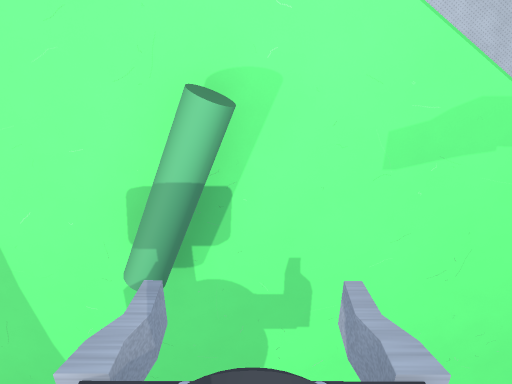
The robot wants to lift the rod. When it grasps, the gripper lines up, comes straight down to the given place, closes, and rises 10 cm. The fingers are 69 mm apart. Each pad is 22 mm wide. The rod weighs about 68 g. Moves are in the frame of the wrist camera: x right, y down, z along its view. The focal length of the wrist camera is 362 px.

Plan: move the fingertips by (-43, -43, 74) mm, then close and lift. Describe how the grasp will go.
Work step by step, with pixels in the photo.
Open fingertips: (124, 192) and (240, 192)
Their height above the table: 8 mm
Way in: clear.
The fingers overlap it by 19 mm from their tips.
Width at the pads: 37 mm
Once gripped, the pads press on it head-on.
Weight: about 68 g
Center of mass: (174, 197), 0 mm horizontally from the middle of where it's gripped
The pads can hold that.
Answer: It's held firmly, and lifts cleanly.

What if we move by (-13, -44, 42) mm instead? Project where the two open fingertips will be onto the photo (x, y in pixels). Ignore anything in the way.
(159, 190) and (295, 190)

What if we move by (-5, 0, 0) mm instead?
(152, 302) and (327, 303)

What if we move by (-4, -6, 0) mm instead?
(153, 287) and (329, 288)

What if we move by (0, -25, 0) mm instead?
(165, 238) and (340, 239)

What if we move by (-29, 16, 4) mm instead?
(96, 340) and (267, 340)

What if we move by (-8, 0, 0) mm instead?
(145, 302) and (320, 303)

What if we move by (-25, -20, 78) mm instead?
(155, 230) and (269, 231)
